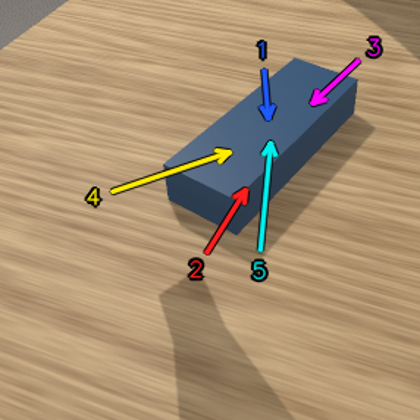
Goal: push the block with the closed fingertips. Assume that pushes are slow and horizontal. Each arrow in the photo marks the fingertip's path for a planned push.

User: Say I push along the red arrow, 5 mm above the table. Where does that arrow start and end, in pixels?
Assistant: From (206, 252) to (245, 190)

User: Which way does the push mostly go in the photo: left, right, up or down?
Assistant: up

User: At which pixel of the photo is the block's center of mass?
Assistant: (269, 135)

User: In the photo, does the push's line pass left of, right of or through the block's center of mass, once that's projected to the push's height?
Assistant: Through it

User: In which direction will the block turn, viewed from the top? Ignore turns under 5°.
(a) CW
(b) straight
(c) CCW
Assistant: b
